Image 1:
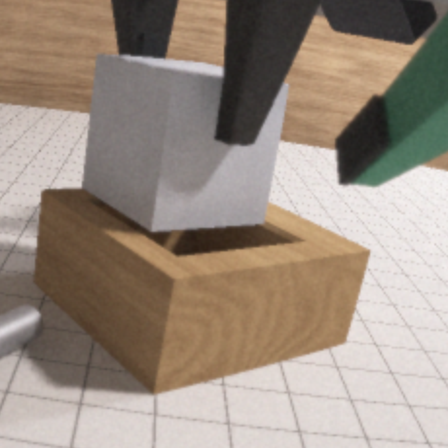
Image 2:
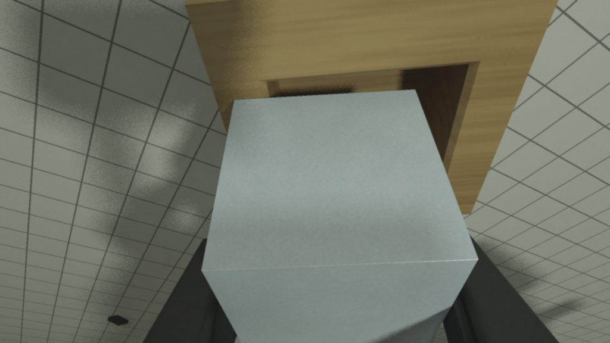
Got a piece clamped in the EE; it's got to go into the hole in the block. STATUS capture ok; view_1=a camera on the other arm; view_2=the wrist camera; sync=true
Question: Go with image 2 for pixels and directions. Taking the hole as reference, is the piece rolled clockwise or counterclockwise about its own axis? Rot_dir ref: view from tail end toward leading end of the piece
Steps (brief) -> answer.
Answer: Across its leading end, its midline runs from [249, 161] to [402, 154]
Matched to the hole, that would run from [249, 163] to [403, 152]
So it's rolled about 2° clockwise
Answer: clockwise
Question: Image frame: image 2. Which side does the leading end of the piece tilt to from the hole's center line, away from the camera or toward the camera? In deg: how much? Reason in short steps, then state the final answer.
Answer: If it were straight, the piece would be seen about 46° from end-on
It's seen about 45° from end-on
Its tail end leans 46 - 45 = 1° toward the camera, so its leading end points away from the camera
Answer: away, 1°
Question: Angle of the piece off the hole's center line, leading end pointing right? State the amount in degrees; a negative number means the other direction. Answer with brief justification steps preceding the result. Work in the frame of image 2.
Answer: Leading end at [325, 157]
50 mm back along its center line: [335, 290]
If it were straight, that would be at [335, 291]
The difference has a component of 0.6 px left
At about 3.73 px/mm, that's 0.6 / 3.73 = 0.2 mm
Its tail end leans asin(0.2 / 50) = 0° that way
Answer: 0
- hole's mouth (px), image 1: [194, 219]
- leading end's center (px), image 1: [171, 205]
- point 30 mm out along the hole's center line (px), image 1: [205, 146]
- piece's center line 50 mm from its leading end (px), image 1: [188, 85]
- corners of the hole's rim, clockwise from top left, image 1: [90, 199], [205, 193], [299, 239], [178, 254]
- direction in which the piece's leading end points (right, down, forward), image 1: [-0.11, 0.93, 0.36]
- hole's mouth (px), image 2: [364, 149]
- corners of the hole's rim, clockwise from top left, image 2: [266, 85], [471, 67], [436, 196], [290, 206]
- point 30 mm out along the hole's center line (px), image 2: [376, 218]
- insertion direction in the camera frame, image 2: [-0.02, -0.73, 0.68]
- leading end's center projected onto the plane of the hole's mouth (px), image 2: [325, 155]
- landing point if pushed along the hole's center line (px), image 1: [170, 208]
